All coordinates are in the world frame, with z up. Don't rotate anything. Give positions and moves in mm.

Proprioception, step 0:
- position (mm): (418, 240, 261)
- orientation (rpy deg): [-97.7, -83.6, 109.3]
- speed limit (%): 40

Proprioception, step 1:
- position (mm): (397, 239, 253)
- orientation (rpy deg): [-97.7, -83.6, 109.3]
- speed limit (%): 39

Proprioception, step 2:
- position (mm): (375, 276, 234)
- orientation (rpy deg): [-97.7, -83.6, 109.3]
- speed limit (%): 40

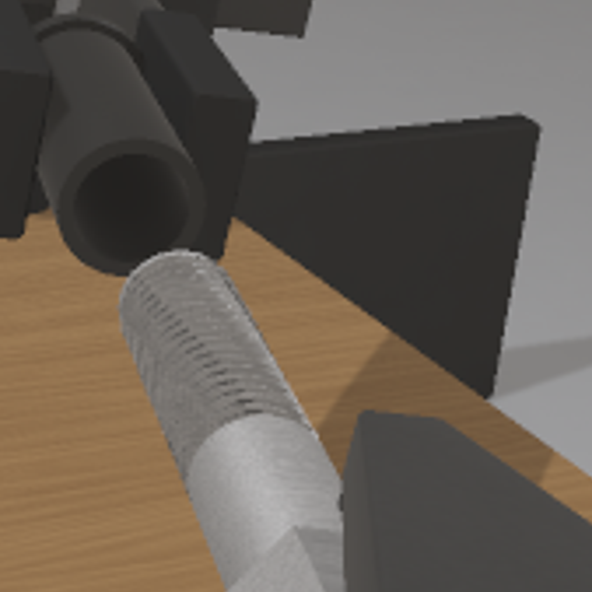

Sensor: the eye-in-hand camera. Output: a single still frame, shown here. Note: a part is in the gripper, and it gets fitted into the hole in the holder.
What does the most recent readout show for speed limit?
40%
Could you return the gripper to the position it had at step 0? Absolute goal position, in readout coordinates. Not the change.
(418, 240, 261)
